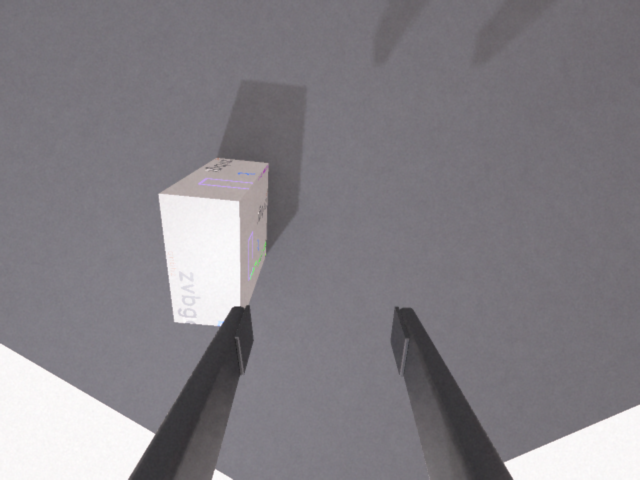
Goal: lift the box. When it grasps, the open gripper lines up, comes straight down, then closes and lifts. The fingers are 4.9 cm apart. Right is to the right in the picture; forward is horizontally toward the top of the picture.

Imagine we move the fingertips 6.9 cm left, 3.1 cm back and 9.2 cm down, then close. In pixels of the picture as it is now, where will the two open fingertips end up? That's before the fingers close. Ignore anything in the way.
(180, 266) and (254, 267)

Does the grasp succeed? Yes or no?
Yes
